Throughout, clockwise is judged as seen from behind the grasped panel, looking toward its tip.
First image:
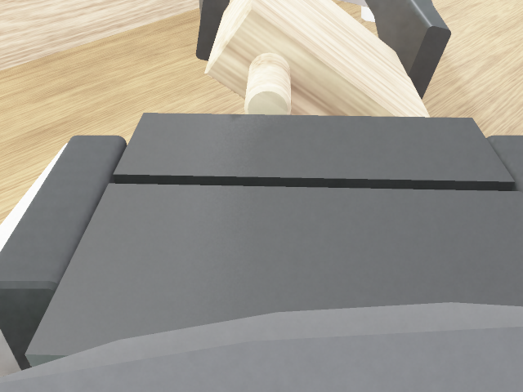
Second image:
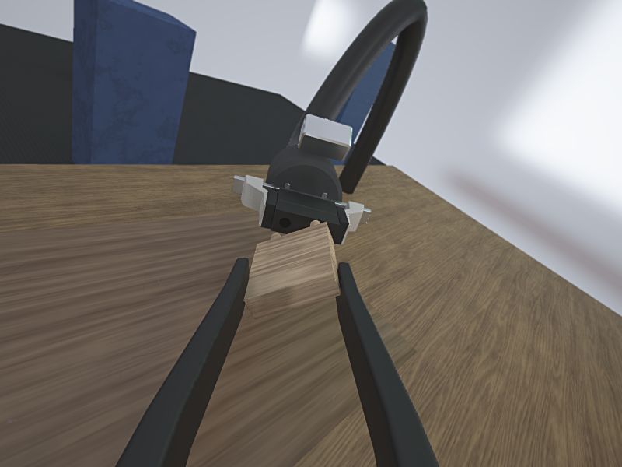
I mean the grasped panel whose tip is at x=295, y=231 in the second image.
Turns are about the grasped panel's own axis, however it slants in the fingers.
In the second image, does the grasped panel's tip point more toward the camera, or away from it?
away

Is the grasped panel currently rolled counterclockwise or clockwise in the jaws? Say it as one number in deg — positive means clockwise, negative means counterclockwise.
-24

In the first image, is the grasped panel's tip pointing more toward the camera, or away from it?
toward

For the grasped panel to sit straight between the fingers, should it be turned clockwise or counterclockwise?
clockwise
